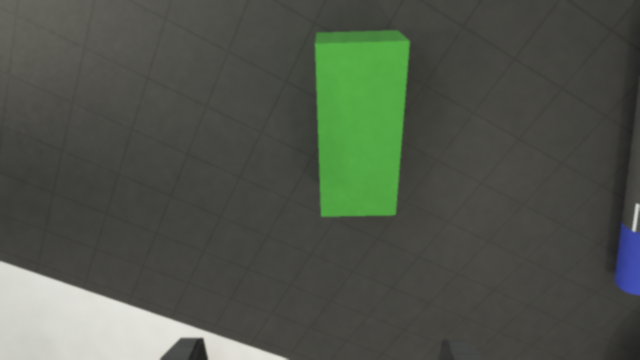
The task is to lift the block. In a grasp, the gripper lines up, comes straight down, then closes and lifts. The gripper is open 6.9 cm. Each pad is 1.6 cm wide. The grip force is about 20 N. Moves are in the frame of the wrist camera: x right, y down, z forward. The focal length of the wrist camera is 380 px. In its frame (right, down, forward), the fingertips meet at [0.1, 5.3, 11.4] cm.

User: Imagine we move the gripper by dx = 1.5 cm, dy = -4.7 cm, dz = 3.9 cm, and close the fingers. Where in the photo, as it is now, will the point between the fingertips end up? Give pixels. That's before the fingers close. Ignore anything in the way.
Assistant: [360, 193]

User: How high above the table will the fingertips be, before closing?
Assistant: 2.7 cm

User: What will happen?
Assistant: The fingers miss it, and close on air.
